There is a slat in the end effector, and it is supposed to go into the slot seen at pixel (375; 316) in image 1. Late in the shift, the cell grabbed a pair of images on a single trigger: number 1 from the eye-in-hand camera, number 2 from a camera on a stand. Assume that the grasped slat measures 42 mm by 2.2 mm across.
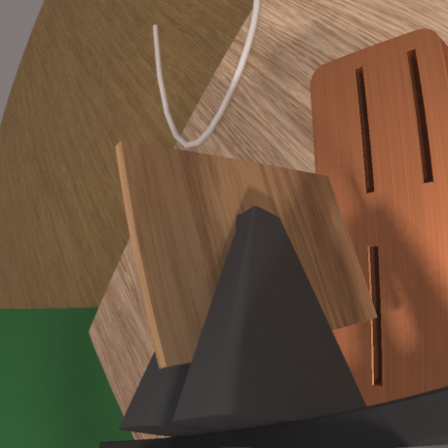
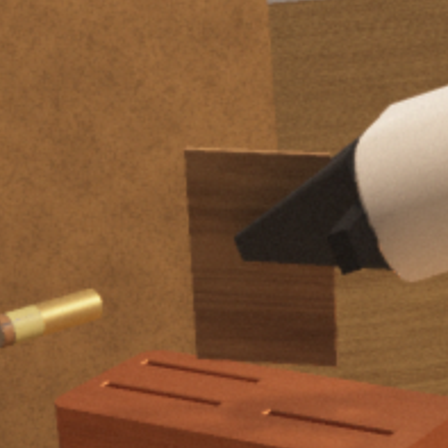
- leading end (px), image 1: [349, 245]
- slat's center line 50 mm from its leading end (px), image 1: [201, 246]
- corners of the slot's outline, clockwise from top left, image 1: [368, 246], [376, 245], [381, 385], [373, 384]
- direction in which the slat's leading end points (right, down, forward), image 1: [0.69, 0.03, 0.73]
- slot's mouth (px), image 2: [328, 422]
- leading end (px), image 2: [267, 361]
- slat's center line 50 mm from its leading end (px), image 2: [259, 199]
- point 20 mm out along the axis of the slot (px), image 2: [324, 357]
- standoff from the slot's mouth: 15.1 mm
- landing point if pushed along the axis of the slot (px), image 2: [270, 410]
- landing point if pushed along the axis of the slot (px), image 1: [376, 247]
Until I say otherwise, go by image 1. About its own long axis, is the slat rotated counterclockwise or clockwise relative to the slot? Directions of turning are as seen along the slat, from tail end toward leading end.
counterclockwise
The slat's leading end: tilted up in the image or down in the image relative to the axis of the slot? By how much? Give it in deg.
up, 2.3°
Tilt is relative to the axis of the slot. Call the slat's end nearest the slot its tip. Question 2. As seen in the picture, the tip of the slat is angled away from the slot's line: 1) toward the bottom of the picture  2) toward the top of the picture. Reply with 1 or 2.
2
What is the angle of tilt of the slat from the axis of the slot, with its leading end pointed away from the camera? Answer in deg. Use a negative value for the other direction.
-1.3
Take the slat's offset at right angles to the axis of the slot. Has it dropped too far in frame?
No
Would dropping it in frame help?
Yes
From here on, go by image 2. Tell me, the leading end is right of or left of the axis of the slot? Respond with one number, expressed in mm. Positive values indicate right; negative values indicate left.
-16.3
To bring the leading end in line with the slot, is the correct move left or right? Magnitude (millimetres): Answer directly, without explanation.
right, 16.3 mm
